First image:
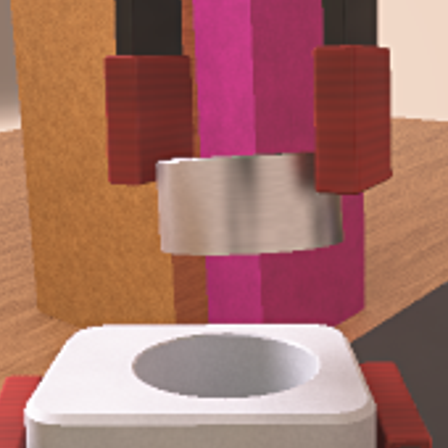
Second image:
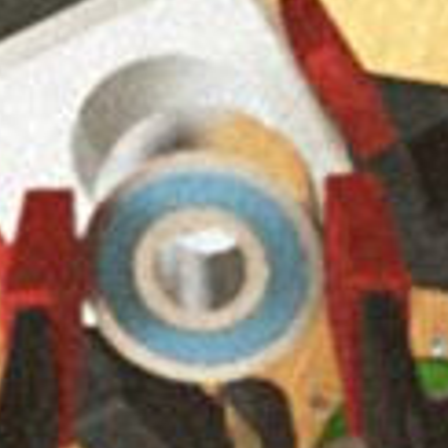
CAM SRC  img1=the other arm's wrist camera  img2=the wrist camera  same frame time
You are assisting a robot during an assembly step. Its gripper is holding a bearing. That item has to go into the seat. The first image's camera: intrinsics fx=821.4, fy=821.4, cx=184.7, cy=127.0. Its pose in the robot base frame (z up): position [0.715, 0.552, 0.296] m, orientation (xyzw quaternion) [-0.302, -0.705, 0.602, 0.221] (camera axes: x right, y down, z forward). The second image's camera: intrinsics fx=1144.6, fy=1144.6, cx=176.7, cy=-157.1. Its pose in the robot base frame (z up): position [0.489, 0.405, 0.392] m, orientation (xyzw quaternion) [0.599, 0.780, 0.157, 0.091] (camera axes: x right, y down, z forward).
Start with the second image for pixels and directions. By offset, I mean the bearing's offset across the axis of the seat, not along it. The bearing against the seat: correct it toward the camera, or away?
away
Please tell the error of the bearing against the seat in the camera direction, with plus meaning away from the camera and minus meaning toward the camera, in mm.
-2.1 mm
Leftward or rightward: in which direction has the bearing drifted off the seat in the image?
Rightward
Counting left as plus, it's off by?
-5.3 mm
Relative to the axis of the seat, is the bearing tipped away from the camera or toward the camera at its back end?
toward
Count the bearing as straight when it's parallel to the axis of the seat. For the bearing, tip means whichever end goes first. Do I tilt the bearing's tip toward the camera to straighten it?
Yes.
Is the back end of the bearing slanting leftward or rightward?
It slants leftward.
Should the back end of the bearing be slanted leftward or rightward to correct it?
It should be slanted rightward.
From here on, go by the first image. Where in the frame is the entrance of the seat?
(225, 361)
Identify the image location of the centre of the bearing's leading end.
(251, 244)
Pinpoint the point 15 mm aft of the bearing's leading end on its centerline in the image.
(246, 167)
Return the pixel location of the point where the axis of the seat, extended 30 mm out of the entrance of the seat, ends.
(221, 212)
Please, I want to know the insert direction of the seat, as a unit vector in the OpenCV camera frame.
[0.03, 1.00, 0.06]
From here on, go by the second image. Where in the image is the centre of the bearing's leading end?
(207, 211)
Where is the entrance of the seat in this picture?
(173, 148)
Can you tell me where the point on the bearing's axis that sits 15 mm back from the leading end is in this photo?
(201, 261)
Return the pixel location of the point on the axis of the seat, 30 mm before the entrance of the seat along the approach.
(173, 247)
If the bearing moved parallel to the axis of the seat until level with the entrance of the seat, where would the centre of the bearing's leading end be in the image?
(202, 137)
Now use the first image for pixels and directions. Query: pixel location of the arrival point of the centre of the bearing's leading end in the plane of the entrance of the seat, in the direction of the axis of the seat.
(254, 362)
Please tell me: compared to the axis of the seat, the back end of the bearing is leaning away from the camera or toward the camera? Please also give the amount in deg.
away, 6°
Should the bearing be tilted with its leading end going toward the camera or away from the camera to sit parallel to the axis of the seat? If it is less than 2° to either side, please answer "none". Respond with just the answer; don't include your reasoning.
away
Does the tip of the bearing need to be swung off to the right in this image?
No.
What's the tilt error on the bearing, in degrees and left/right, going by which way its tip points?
2° right
